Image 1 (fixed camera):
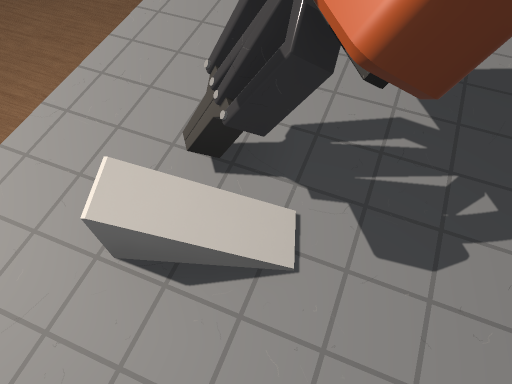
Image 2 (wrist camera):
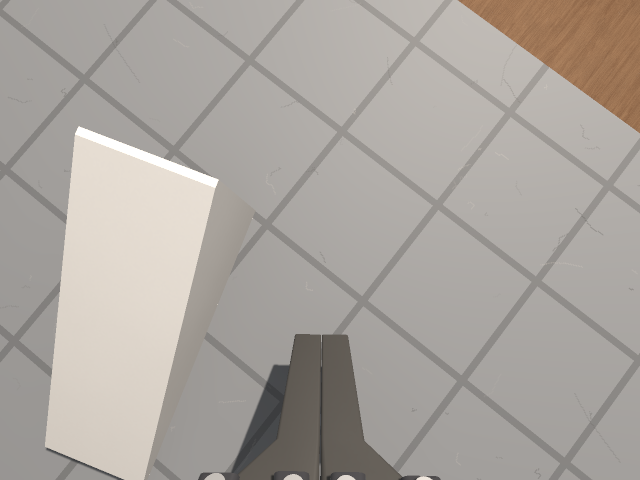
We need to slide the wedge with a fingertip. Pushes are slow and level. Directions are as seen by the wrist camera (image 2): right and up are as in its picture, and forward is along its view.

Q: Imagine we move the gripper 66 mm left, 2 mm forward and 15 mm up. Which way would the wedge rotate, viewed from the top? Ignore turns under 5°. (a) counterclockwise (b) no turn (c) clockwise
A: c
